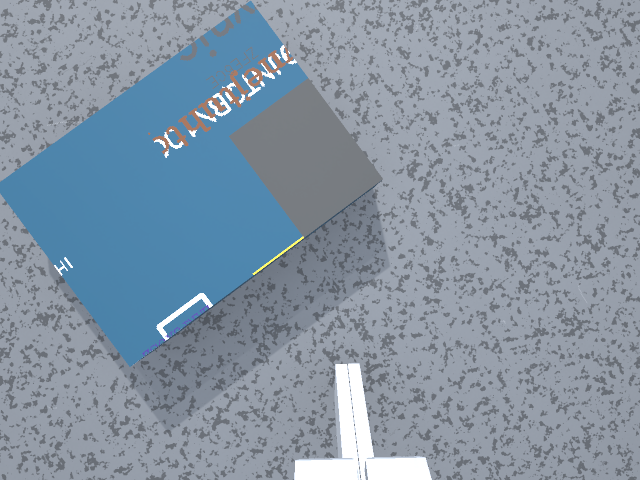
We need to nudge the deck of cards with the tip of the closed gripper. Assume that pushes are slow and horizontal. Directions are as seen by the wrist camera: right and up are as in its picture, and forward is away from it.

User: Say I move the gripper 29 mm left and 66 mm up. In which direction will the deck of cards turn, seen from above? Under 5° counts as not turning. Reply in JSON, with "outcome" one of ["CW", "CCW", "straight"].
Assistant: {"outcome": "CCW"}
